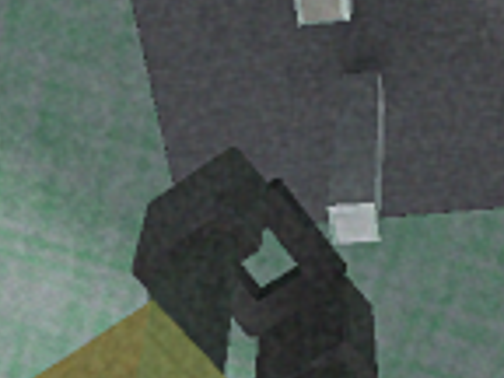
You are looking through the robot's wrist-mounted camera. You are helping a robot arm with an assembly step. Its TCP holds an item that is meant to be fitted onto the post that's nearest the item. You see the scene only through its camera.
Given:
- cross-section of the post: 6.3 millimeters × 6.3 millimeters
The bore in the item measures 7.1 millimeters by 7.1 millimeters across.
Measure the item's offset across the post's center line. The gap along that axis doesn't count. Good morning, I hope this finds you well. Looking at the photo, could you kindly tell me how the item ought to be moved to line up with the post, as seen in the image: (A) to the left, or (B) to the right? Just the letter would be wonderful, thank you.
B
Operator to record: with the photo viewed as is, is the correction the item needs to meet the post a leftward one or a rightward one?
Rightward
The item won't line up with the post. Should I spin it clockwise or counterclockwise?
Spin it 29° clockwise.
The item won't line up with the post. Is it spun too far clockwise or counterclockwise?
It's spun 29° too far counterclockwise.
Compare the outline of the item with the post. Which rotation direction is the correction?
Clockwise
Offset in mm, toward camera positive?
3.5 mm
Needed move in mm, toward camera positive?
-3.5 mm
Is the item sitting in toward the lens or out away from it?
in
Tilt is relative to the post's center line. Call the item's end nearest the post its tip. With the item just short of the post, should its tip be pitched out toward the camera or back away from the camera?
Out toward the camera
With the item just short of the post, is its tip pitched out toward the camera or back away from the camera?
Back away from the camera
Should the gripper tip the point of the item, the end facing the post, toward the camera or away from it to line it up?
Toward the camera
